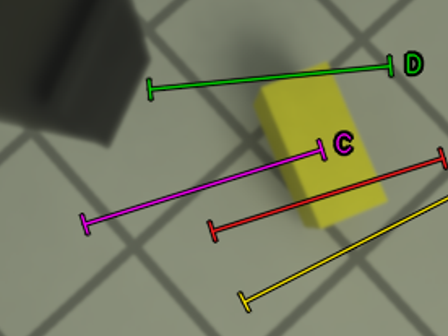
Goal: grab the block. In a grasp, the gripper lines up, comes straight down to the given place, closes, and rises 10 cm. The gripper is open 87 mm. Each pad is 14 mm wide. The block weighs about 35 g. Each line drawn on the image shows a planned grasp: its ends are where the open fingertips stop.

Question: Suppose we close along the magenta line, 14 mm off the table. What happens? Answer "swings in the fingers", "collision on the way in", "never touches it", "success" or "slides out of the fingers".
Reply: collision on the way in
